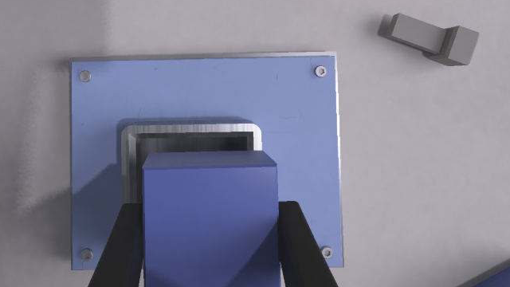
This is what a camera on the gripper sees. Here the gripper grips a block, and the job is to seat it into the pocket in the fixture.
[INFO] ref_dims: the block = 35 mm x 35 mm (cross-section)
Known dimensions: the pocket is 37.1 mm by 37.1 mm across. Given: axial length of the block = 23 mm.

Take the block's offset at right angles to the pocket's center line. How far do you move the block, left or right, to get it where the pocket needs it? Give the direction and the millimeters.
5 mm left
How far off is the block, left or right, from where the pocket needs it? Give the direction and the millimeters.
5 mm right
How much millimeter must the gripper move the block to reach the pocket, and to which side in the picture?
5 mm to the left
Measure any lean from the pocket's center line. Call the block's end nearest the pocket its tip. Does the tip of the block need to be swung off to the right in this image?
Yes.
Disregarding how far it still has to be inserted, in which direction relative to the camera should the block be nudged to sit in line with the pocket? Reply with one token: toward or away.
toward
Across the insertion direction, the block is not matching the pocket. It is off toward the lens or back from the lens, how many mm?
Back from the lens, 1 mm.
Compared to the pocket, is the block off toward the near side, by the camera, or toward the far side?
Toward the far side, 1 mm.
